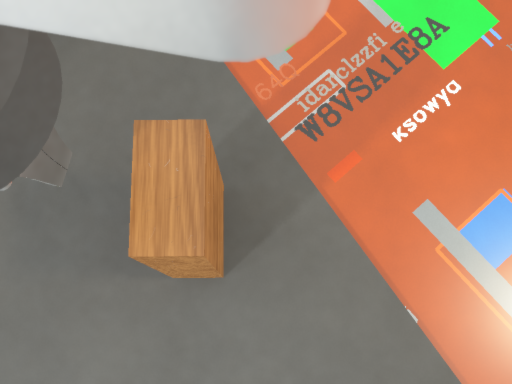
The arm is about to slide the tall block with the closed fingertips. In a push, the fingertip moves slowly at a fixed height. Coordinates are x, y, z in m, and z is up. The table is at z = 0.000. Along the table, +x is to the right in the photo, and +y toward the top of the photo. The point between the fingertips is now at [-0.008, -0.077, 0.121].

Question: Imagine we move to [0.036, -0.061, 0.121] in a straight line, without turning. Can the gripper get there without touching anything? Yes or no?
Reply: Yes
